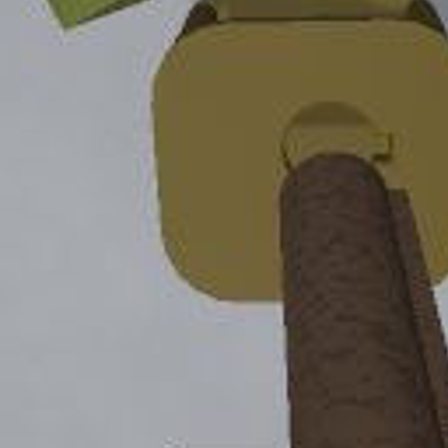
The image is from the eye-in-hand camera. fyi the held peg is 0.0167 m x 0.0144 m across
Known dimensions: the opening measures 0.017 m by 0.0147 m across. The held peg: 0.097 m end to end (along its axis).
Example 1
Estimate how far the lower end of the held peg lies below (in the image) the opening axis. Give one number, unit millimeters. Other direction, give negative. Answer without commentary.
-4
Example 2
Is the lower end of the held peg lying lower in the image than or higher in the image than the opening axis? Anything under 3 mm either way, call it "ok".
higher
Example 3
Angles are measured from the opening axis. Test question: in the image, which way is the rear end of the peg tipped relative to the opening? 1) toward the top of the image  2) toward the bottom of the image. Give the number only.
2
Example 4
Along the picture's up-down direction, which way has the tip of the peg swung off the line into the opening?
Upward
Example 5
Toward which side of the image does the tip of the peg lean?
Left
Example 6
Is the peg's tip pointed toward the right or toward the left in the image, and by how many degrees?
Toward the left, 2°
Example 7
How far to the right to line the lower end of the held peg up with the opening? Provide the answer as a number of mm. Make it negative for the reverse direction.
0
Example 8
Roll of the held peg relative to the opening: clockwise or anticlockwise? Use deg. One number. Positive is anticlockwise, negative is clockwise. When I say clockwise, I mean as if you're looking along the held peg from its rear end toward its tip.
-1
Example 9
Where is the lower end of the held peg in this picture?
(333, 203)
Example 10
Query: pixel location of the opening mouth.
(330, 150)
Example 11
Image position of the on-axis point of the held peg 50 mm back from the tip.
(362, 415)
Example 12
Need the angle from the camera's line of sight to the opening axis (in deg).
15 degrees
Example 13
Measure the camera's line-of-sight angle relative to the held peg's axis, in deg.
25 degrees
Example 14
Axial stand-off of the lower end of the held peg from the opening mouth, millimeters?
Unclear when looking along the axis: roughly 38 to 60 mm. A look from the side would settle it.
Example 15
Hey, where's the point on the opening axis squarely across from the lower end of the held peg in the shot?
(333, 232)
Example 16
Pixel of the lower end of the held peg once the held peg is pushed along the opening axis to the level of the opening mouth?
(330, 126)
